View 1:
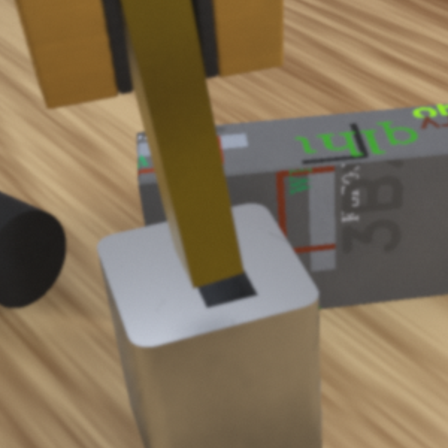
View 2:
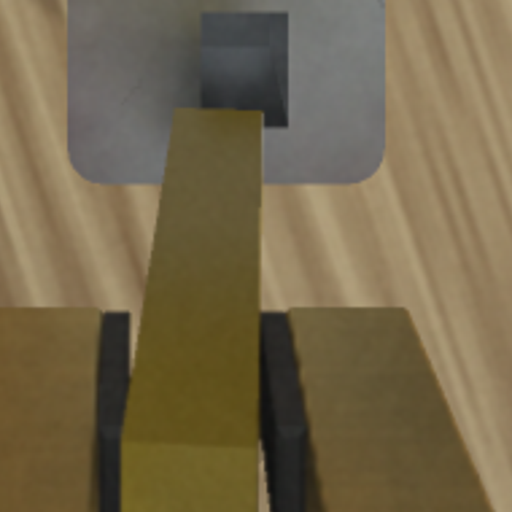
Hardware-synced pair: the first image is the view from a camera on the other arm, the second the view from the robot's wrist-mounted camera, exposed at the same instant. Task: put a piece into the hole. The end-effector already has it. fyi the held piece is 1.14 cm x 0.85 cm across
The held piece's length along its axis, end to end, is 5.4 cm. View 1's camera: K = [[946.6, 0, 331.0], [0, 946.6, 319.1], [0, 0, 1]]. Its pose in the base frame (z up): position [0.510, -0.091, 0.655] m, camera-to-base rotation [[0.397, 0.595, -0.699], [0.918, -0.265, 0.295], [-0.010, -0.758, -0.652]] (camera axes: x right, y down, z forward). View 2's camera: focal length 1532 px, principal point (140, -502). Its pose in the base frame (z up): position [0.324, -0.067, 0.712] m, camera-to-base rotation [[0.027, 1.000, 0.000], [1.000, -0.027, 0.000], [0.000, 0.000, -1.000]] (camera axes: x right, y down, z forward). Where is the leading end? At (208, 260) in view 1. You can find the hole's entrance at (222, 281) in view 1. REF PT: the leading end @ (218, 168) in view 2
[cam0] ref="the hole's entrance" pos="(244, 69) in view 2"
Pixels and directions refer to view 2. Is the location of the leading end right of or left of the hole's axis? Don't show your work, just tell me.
Left
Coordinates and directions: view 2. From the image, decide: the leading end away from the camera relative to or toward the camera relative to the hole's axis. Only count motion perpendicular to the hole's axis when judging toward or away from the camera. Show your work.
View 2: leading end at (218, 168), hole at (244, 69)
View 1: leading end at (208, 260), hole at (222, 281)
Let g be the gap along the axis, d the offset away from view 2's camera, and s the offset to the right in view 2
s ≈ -4.1 mm
In view 2 it looks 8.4 mm out along the axis: 0.35 g + 0.93 d + 0.03 s = 8.4
In view 1 it looks 3.6 mm out along the axis: 0.79 g - 0.57 d + 0.23 s = 3.6
Solving: g = 9.7 mm, d = 5.5 mm
Answer: Away
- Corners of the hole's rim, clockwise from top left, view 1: (187, 268), (237, 256), (258, 295), (206, 308)
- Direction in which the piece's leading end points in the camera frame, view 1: [0.09, 0.74, 0.67]
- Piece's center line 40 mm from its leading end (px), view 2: (199, 406)
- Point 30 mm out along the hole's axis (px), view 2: (269, 202)
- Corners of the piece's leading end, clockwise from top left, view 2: (174, 107), (262, 110), (262, 228), (174, 225)
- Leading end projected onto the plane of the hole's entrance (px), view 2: (213, 127)
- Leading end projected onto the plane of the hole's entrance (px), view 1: (214, 306)
